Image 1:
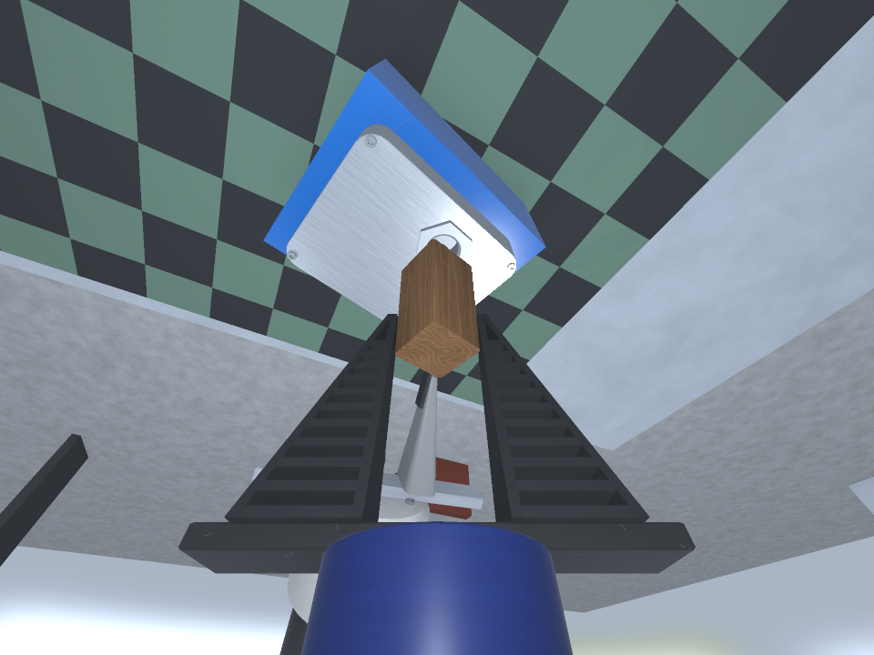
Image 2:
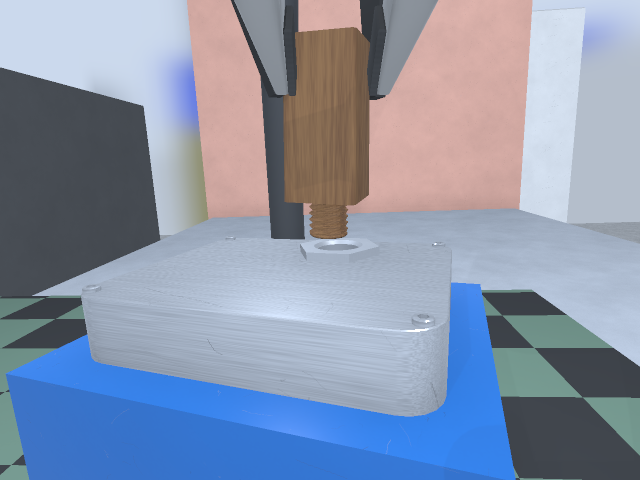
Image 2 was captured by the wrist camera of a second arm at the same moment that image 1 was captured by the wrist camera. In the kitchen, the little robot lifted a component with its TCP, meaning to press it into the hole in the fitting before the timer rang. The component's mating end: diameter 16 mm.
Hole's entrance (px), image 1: (443, 250)
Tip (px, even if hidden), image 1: (436, 254)
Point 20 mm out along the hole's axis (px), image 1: (444, 268)
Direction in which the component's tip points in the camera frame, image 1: [-0.01, -0.71, 0.70]
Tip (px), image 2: (328, 234)
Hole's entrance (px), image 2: (338, 244)
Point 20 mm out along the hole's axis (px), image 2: (336, 196)
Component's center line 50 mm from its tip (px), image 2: (328, 105)
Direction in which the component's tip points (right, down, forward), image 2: [0.01, 0.96, 0.26]
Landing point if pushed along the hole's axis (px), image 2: (329, 245)
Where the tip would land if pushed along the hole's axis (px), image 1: (436, 250)
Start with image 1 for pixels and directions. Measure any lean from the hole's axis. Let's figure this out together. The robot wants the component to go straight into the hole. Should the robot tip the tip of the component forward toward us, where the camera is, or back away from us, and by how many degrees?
Back away from us, 4 degrees.
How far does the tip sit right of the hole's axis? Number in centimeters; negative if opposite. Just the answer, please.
-0.41
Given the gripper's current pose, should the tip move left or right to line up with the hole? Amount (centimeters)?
Right, 0.41 cm
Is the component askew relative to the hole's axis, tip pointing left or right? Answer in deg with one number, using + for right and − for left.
0
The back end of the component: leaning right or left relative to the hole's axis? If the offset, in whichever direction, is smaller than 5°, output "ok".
ok
